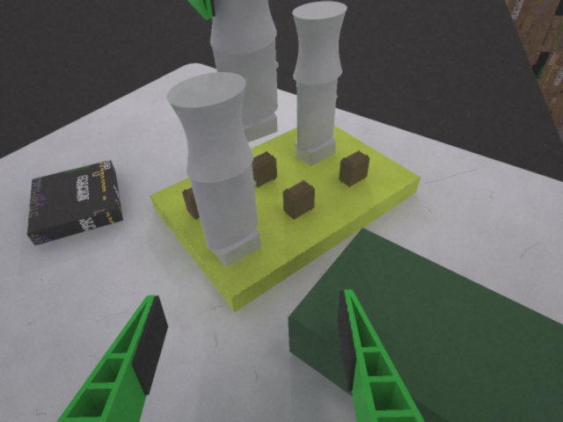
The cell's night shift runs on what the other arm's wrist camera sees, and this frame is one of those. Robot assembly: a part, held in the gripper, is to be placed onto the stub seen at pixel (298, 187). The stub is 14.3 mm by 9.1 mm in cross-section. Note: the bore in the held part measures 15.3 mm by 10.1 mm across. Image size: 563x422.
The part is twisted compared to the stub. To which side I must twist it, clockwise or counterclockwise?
Counterclockwise
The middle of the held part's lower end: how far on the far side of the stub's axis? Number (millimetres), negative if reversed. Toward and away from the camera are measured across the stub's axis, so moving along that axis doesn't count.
+28.5
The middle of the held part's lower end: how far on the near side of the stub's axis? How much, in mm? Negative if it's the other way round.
-28.5
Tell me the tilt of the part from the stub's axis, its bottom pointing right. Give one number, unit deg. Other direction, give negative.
0
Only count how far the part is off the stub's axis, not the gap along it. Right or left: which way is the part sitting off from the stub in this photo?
left
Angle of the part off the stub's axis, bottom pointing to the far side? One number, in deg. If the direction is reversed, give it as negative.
+13
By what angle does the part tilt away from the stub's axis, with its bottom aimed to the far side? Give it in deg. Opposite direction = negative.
+13
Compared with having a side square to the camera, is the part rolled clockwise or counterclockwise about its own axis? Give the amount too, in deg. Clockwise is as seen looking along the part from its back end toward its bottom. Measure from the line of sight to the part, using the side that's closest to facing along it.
counterclockwise, 19°
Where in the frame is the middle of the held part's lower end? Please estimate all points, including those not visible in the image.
[254, 128]
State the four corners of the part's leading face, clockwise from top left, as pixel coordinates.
[230, 125], [266, 113], [278, 131], [241, 145]
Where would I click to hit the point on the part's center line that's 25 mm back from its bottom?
[249, 90]
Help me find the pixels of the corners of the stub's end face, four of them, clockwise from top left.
[284, 189], [303, 178], [313, 185], [293, 196]
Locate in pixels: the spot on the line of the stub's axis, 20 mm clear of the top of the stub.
[298, 154]
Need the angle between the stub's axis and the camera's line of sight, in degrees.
49°
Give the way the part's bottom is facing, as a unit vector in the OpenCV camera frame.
[0.02, 0.54, 0.84]
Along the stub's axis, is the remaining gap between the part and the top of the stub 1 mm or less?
no
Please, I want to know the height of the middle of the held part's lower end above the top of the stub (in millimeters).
17.1 mm
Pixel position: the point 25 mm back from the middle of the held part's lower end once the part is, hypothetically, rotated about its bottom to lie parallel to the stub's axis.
[249, 83]
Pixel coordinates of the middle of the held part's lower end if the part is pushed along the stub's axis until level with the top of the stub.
[256, 155]
